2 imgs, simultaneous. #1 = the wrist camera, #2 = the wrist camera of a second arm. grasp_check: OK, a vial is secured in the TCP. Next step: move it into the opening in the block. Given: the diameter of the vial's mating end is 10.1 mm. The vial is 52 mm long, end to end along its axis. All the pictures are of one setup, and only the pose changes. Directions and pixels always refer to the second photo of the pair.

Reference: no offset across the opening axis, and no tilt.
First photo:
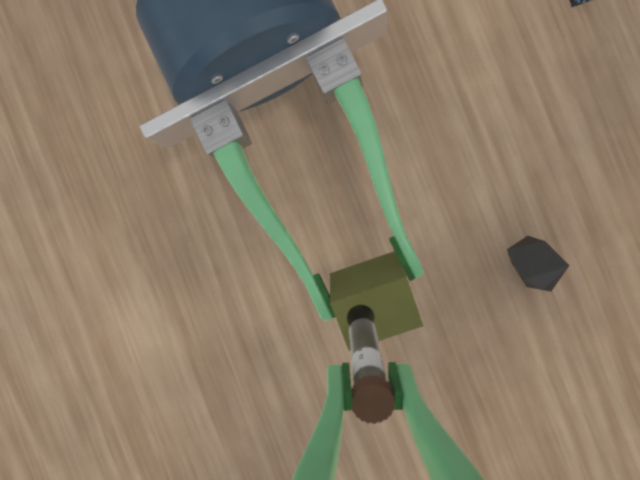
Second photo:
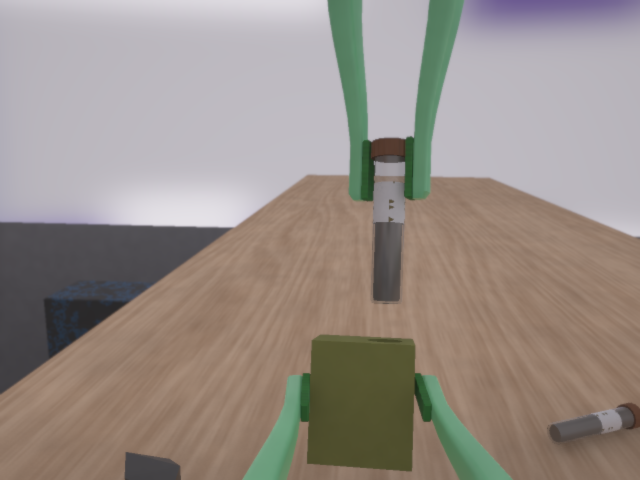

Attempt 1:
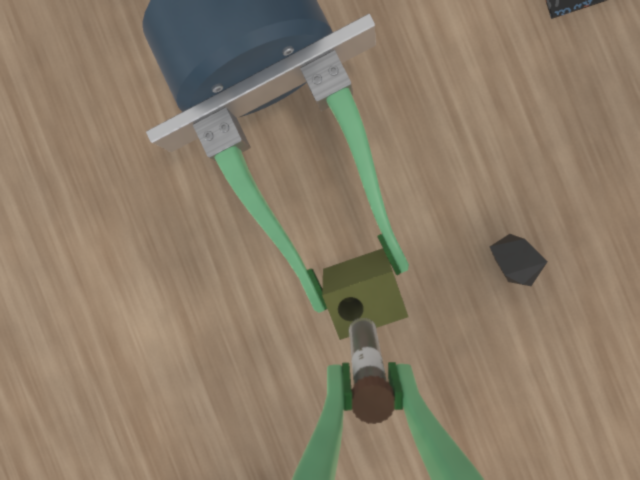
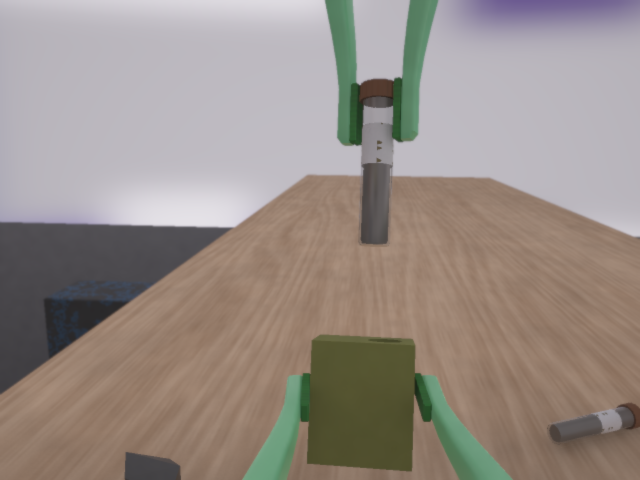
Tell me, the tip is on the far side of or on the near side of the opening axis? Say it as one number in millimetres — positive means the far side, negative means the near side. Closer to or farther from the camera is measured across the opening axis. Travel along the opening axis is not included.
-2.5
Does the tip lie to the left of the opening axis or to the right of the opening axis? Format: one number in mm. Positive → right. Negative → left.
-4.4
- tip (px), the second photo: [373, 245]
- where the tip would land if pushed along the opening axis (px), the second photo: [370, 340]
